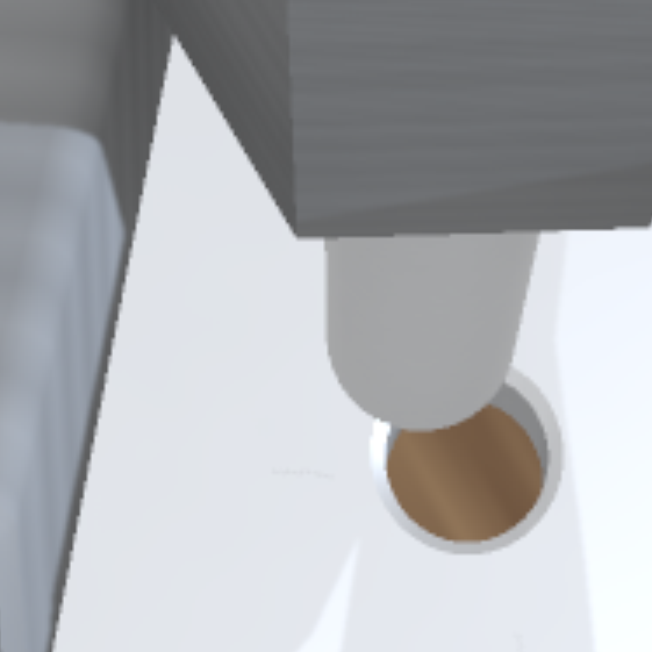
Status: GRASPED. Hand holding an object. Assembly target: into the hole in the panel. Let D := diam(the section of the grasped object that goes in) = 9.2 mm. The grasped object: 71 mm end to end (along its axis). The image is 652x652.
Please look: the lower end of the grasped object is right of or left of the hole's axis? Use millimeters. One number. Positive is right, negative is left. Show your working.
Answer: Tip at [420, 334], hole at [467, 452]
Gap along the axis ≈ 27.0 mm
Pushed straight in, it lands at [414, 465]
Its miss has a component of 52.3 px left
Scale that way ≈ 17.44 px/mm
Offset = 52.3 / 17.44 = 3.0 mm
Answer: -3.0
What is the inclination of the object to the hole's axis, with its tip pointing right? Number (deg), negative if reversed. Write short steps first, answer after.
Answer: Tip at [420, 334]
30 mm back along its center line: [442, 125]
If it were straight, that would be at [430, 121]
The difference has a component of 11.7 px right
At about 25.77 px/mm, that's 11.7 / 25.77 = 0.5 mm
Its back end leans asin(0.5 / 30) = 1° that way, so its tip points left
Answer: -1
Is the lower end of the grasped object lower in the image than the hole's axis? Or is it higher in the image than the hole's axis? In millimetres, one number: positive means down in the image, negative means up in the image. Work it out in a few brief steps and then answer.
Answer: Tip at [420, 334], hole at [467, 452]
Gap along the axis ≈ 27.0 mm
Pushed straight in, it lands at [414, 465]
Its miss has a component of 12.6 px down in the image
Scale that way ≈ 18.17 px/mm
Offset = 12.6 / 18.17 = 0.7 mm
Answer: 0.7
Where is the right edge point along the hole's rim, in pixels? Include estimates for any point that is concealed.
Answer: [549, 453]
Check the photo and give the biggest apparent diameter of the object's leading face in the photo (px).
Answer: 174 px
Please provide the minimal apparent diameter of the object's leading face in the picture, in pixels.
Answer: 170 px
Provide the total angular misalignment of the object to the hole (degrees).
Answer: 1°
